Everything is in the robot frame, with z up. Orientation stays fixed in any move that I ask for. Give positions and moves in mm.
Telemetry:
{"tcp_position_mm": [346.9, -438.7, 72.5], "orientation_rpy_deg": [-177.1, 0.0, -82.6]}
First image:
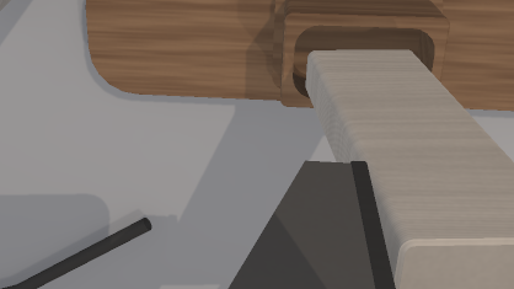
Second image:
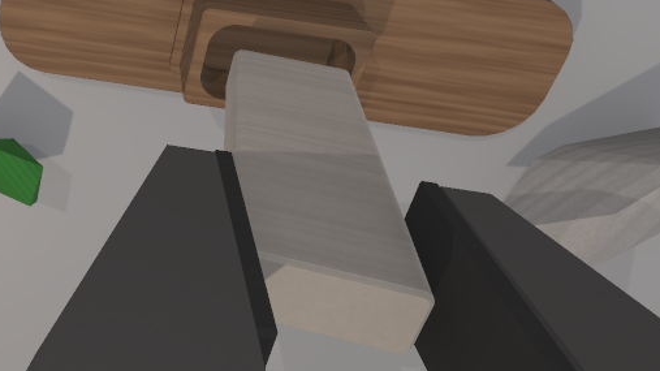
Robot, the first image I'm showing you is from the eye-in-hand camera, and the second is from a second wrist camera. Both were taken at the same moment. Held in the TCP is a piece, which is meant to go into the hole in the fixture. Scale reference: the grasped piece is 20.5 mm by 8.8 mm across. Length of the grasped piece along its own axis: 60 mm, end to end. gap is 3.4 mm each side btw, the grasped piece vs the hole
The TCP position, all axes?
[346.9, -438.7, 72.5]
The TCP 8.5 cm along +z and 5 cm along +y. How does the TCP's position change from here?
[0.0, 50.0, 85.0]
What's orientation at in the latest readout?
[-177.1, 0.0, -82.6]
